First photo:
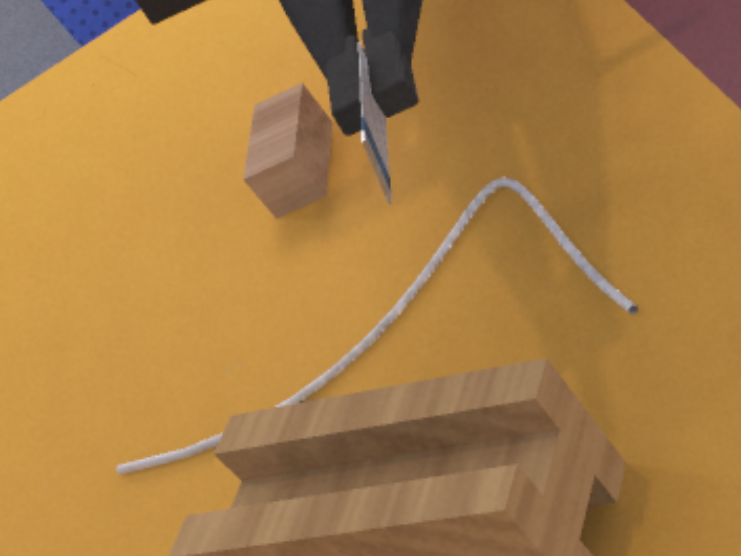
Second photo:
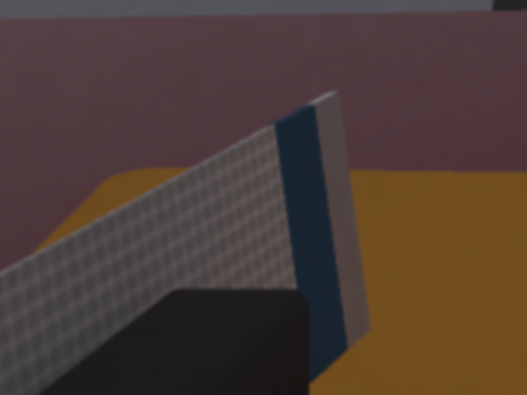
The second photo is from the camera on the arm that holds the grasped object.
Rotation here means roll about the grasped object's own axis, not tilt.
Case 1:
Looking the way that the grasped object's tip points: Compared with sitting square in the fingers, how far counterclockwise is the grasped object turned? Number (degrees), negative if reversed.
8
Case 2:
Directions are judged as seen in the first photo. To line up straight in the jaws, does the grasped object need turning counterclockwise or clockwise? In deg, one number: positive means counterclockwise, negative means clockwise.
8
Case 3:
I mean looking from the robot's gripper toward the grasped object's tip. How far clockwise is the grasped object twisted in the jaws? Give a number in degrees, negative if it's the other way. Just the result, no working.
-8
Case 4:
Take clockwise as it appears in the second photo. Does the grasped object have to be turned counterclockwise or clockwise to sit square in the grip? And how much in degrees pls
clockwise, 8°
